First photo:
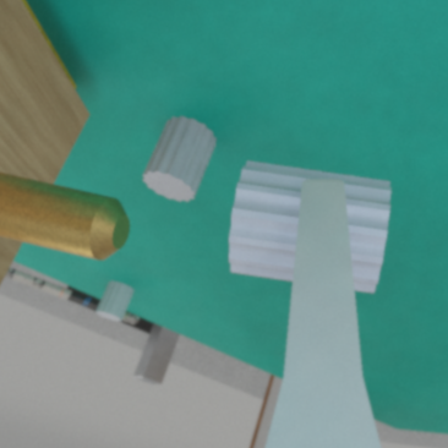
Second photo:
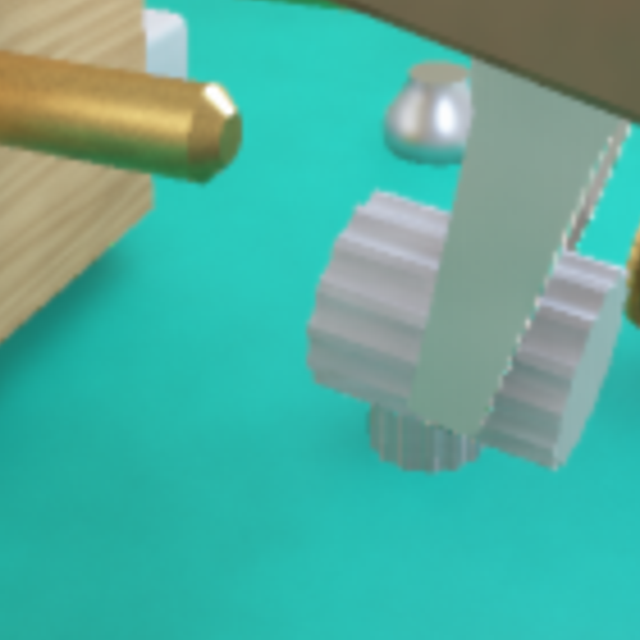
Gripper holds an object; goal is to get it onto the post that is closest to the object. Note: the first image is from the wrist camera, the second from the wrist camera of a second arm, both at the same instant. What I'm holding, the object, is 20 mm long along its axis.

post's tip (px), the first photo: (121, 232)
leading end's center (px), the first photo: (241, 217)
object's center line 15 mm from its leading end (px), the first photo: (343, 232)
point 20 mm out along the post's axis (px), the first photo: (265, 265)
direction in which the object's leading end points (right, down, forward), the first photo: [-0.99, -0.14, 0.01]
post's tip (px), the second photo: (231, 138)
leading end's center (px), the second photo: (352, 287)
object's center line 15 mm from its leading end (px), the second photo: (527, 347)
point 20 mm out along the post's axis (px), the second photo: (460, 176)
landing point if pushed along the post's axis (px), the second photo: (205, 257)
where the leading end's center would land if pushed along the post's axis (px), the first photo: (156, 198)

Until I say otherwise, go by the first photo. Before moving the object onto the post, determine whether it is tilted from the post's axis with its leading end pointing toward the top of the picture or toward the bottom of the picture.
down

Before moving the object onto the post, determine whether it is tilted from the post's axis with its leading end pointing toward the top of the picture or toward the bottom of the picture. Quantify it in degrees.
down, 5 degrees

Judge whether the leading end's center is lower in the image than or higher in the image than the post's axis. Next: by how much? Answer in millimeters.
higher, 5.7 mm

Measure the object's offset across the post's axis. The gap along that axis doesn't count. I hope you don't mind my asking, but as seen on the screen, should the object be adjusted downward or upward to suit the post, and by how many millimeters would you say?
Downward, 5.7 mm

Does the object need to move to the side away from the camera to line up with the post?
No

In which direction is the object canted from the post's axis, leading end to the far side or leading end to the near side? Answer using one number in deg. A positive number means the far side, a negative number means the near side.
-6

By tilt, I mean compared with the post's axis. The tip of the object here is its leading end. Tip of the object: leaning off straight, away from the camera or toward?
Toward

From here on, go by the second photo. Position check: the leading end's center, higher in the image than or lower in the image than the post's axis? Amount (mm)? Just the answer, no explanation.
lower, 10.2 mm

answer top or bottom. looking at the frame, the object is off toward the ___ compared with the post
bottom
